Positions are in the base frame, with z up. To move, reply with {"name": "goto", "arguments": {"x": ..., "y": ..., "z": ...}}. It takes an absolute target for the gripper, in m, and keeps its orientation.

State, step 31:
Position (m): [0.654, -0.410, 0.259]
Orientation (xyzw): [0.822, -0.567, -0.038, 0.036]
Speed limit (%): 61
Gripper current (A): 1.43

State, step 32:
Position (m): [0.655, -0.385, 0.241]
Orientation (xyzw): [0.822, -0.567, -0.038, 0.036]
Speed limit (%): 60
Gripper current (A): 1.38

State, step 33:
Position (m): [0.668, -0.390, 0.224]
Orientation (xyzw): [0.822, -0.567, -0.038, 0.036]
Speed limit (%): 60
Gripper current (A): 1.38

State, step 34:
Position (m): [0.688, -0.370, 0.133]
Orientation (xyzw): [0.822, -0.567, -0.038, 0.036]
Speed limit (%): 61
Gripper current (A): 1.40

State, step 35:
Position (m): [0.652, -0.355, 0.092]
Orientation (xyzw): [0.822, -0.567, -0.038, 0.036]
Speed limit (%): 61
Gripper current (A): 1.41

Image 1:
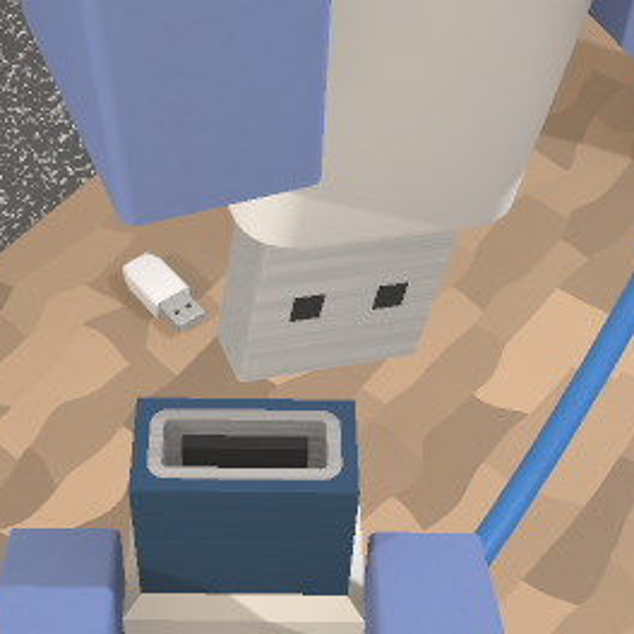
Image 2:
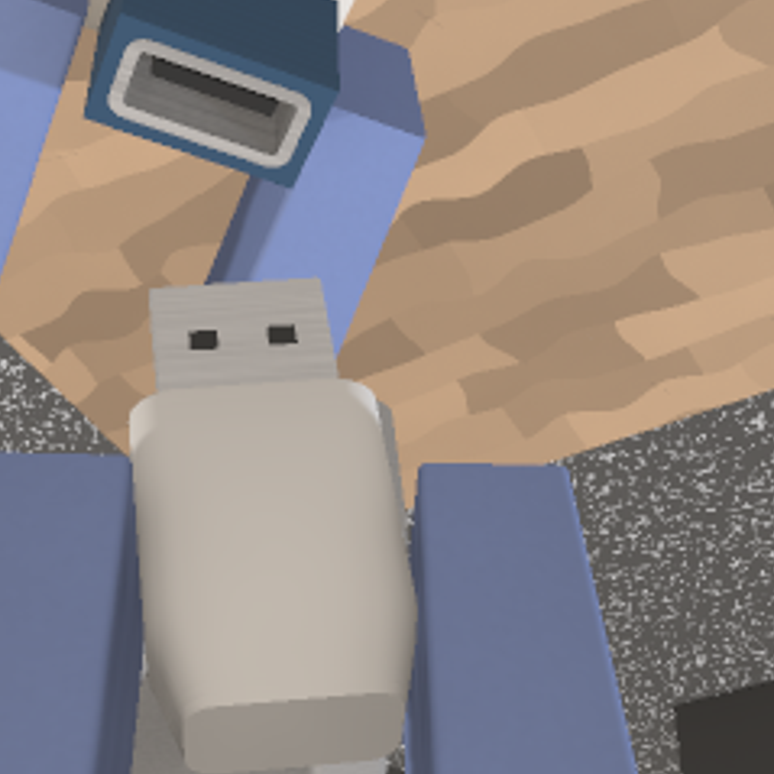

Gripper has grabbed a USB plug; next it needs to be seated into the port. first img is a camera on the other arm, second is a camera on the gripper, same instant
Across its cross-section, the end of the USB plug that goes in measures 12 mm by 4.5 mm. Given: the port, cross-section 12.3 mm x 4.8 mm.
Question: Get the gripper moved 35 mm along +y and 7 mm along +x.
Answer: {"name": "goto", "arguments": {"x": 0.659, "y": -0.320, "z": 0.092}}

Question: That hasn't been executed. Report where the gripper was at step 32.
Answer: [0.655, -0.385, 0.241]
